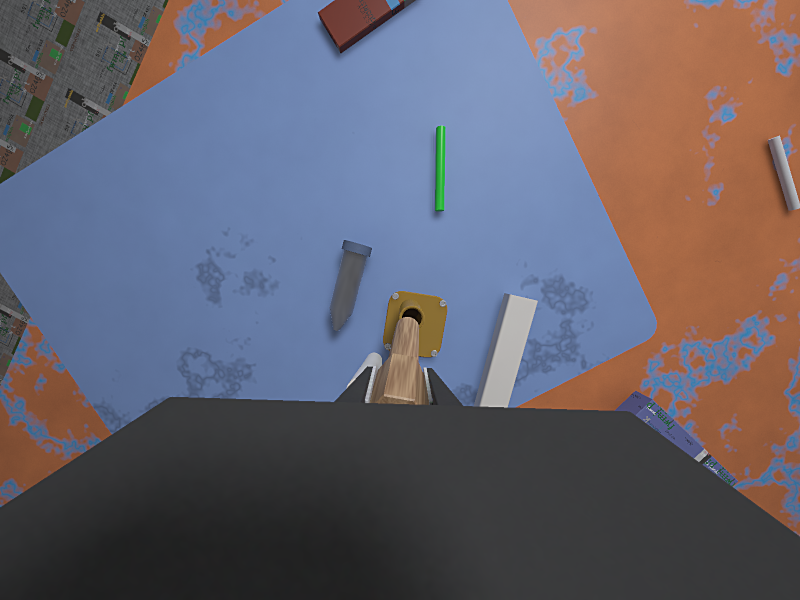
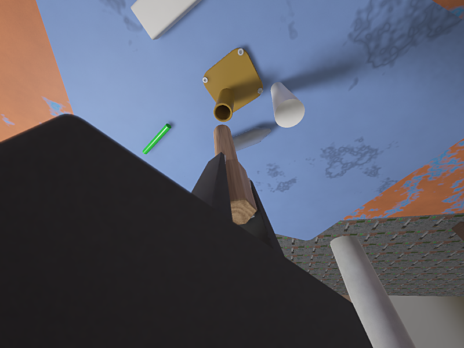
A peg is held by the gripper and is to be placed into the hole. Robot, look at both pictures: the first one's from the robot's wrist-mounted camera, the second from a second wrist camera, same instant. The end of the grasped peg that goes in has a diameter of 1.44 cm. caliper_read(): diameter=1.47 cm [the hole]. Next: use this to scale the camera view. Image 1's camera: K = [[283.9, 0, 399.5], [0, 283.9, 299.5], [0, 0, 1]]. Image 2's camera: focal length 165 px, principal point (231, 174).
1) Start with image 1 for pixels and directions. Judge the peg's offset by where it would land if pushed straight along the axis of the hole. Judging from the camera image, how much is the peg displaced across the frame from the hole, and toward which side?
3.7 mm toward the left

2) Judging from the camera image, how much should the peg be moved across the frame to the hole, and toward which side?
3.7 mm toward the right

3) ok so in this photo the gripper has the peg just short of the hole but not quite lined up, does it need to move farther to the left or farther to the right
farther to the right

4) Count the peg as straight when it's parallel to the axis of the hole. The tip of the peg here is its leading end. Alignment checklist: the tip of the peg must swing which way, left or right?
left

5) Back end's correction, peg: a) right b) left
a

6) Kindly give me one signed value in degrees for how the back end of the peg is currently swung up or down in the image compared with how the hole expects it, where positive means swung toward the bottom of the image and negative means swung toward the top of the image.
+10°

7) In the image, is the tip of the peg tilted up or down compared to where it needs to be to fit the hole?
up
